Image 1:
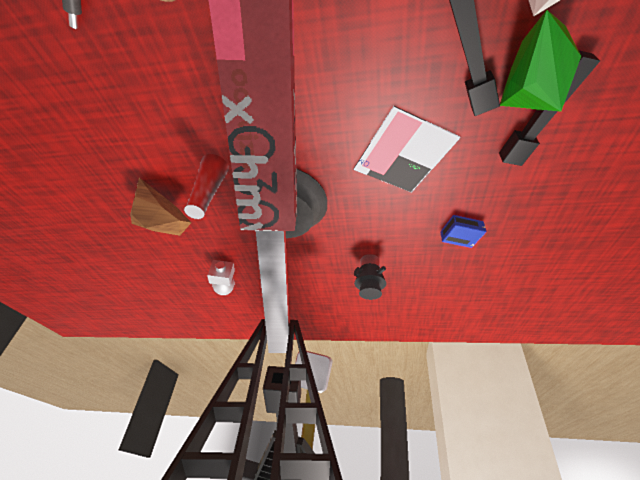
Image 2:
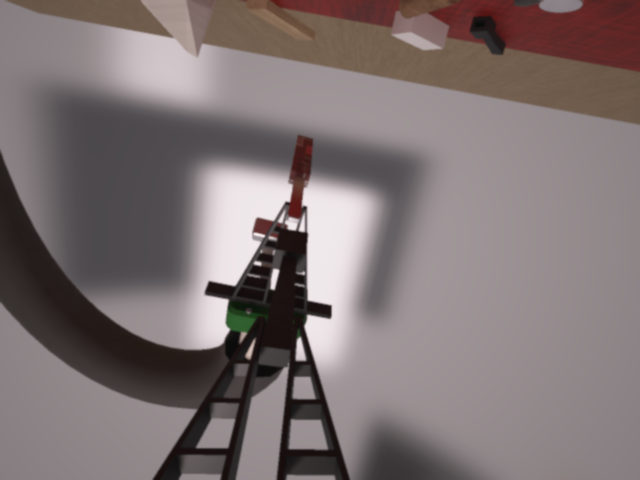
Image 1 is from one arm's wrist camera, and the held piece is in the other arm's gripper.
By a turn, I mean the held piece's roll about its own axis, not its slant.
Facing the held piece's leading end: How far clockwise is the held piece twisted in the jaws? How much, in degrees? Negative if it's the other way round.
-9
